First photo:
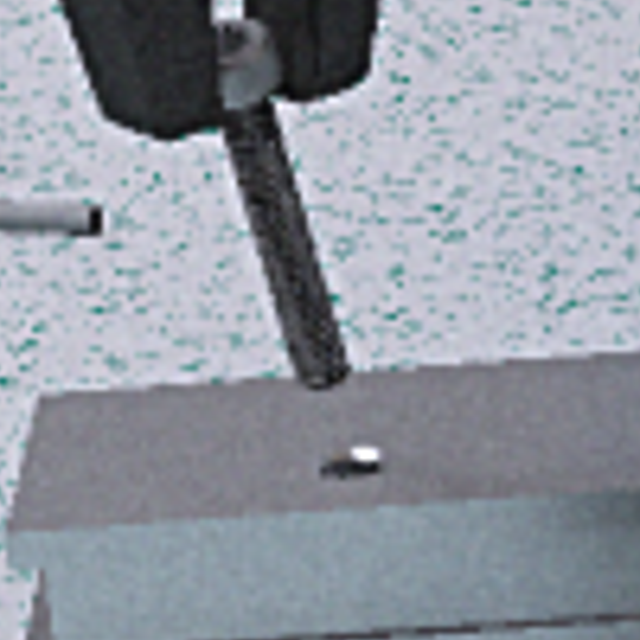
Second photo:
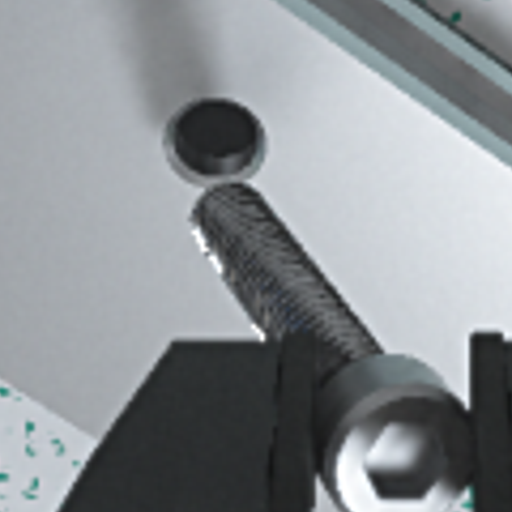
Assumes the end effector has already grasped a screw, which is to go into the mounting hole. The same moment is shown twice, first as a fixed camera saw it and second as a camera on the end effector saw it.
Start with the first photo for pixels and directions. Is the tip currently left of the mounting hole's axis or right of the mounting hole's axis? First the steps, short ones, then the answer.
Tip at (324, 376), mounting hole at (349, 463)
Gap along the axis ≈ 9.9 mm
Pushed straight in, it lands at (332, 466)
Its miss has a component of 17.8 px left
Scale that way ≈ 9.65 px/mm
Offset = 17.8 / 9.65 = 1.8 mm
=> Left

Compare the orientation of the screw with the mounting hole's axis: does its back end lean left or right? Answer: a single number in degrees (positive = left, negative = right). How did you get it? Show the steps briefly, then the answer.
Tip at (324, 376)
30 mm back along its center line: (254, 143)
If it were straight, that would be at (299, 95)
The difference has a component of 48.5 px left
At about 10.09 px/mm, that's 48.5 / 10.09 = 4.8 mm
Its back end leans asin(4.8 / 30) = 9° that way, so its tip points right
=> 9

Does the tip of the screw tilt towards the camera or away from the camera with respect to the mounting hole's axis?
Away

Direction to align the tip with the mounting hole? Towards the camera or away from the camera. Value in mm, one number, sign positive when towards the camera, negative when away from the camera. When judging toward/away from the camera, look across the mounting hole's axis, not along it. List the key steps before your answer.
The first photo: tip at (324, 376), mounting hole at (349, 463)
The second photo: tip at (228, 215), mounting hole at (215, 144)
Let g be the gap along the axis, d the offset away from the first photo's camera, and s the offset to the right in the first photo
s ≈ -1.8 mm
In the first photo it looks 9.1 mm out along the axis: 0.93 g + 0.36 d = 9.1
In the second photo it looks 5.1 mm out along the axis: 0.47 g + 0.79 d - 0.38 s = 5.1
Solving: g = 9.9 mm, d = -0.3 mm
=> -0.3
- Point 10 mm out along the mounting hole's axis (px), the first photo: (342, 373)
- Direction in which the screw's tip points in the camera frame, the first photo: [0.22, 0.76, 0.61]
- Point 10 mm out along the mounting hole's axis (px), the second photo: (204, 207)
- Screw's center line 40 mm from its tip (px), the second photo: (394, 446)
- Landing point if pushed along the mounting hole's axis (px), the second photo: (237, 152)

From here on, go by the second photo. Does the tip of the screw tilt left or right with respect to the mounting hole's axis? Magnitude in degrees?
Left, 16°

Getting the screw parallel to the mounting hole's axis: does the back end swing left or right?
Left

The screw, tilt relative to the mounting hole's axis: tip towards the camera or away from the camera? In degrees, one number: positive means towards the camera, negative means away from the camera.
-12

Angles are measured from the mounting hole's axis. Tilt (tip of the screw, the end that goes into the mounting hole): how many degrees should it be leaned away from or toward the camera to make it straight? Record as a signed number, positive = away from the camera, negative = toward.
-12°
